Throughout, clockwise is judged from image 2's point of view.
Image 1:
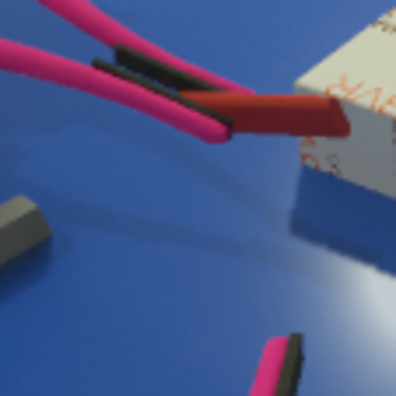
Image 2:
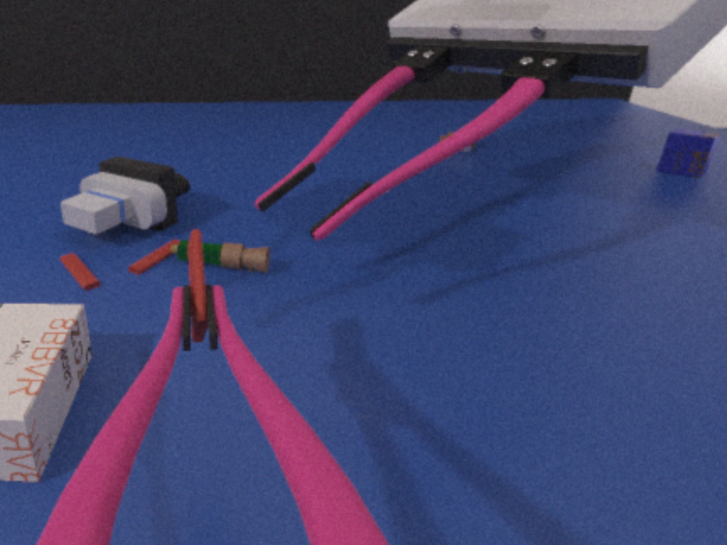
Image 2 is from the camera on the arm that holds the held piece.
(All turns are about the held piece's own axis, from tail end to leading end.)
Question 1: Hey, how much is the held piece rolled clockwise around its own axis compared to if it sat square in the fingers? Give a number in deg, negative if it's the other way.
13.1
